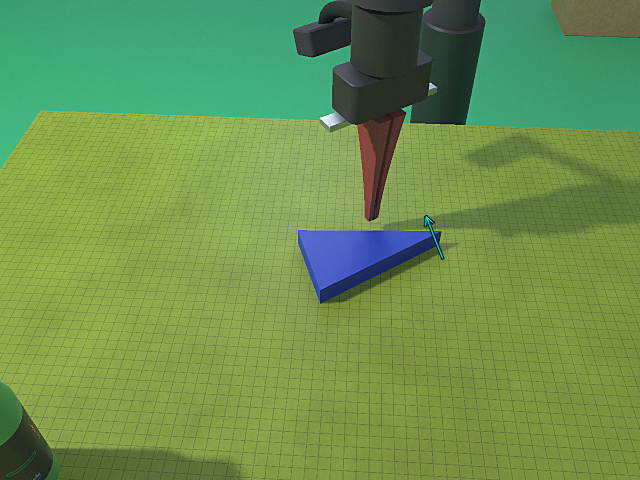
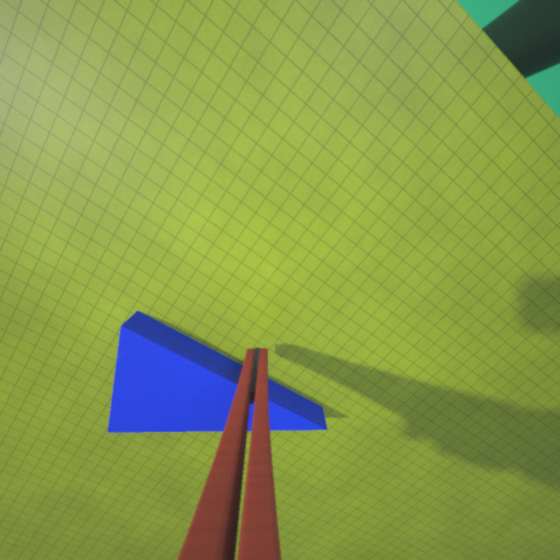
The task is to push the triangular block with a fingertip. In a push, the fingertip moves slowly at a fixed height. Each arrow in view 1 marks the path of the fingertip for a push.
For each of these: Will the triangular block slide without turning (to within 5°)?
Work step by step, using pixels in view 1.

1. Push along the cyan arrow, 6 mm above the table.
Center of mass: (353, 256)
Path: (442, 258) to (426, 216)
Looking along the push, its line passes 81 mm right of the center of mass.
Pushing on the right turns it counterclockwise.
Answer: No
